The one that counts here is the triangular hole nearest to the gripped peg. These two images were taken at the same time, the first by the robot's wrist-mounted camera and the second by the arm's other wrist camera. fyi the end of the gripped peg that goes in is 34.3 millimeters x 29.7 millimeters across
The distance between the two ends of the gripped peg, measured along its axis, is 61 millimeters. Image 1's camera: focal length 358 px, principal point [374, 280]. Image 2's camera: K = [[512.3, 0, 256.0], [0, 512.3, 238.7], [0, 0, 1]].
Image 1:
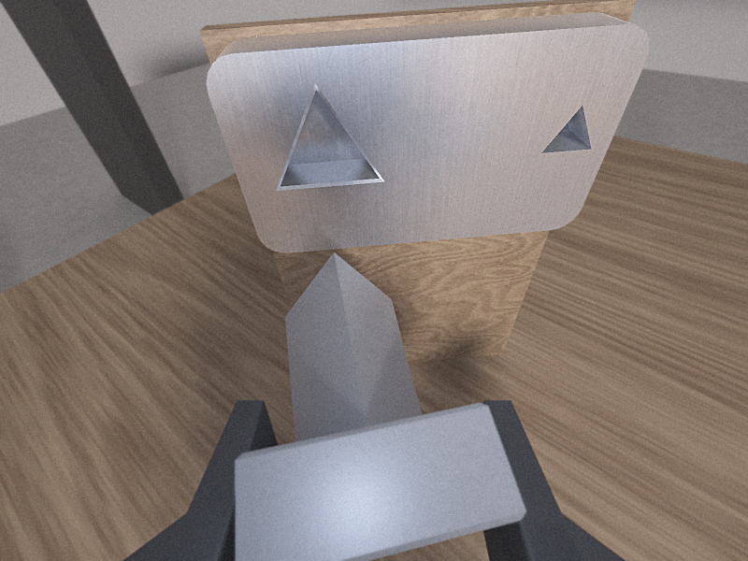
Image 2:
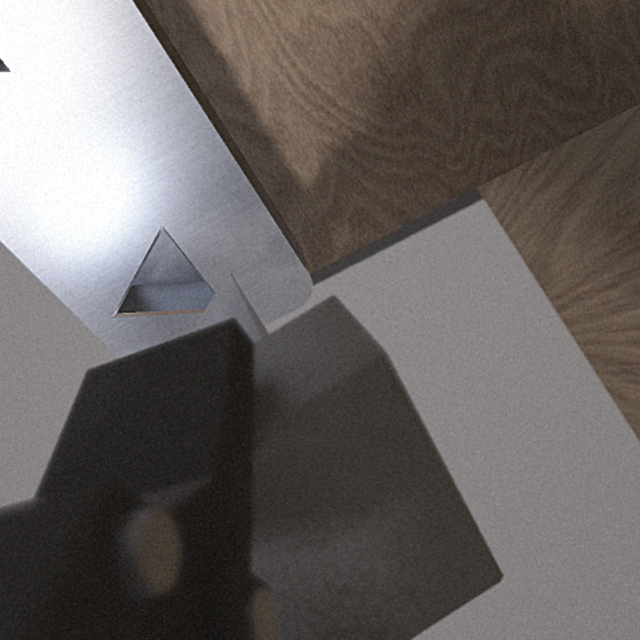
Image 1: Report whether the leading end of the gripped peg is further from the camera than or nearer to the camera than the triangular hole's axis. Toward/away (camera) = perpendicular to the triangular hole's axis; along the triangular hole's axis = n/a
Further

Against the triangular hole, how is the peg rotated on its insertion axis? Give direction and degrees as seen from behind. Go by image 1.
Clockwise 3°

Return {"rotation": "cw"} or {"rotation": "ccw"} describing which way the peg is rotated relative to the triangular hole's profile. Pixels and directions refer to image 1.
{"rotation": "cw"}

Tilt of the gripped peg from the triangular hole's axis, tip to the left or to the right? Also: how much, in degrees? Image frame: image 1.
Left, 8°

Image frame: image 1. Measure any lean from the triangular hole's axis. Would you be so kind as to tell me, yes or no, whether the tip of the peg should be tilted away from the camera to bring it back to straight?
Yes

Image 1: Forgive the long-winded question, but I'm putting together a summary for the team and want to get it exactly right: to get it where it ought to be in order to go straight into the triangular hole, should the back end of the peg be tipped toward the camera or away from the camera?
Toward

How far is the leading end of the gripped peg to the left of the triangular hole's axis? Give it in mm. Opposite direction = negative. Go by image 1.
-4.0

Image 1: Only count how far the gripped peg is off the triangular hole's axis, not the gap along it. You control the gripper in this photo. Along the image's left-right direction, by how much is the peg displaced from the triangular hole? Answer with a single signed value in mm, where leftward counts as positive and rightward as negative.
-4.0 mm
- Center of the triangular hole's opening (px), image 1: [325, 156]
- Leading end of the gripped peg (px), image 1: [337, 292]
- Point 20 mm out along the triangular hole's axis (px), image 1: [324, 187]
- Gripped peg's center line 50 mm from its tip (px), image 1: [371, 481]
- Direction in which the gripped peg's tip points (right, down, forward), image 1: [-0.20, -0.83, 0.52]
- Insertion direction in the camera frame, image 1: [-0.08, -0.71, 0.70]
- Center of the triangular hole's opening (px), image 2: [168, 286]
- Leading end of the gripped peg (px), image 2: [228, 346]
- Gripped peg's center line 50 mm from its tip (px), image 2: [283, 508]
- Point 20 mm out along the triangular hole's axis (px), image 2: [164, 327]
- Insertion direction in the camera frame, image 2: [-0.08, -0.50, 0.86]
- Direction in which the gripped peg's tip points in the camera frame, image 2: [-0.22, -0.29, 0.93]
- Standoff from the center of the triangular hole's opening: 42.9 mm
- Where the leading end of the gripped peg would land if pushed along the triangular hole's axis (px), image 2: [223, 253]
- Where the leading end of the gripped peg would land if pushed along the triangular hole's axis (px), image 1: [336, 209]

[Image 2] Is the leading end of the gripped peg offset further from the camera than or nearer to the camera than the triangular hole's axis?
Nearer

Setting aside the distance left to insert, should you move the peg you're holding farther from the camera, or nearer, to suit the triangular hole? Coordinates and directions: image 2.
Farther

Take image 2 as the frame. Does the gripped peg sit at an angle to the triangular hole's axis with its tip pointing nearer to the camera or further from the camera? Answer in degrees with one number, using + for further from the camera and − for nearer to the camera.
+13
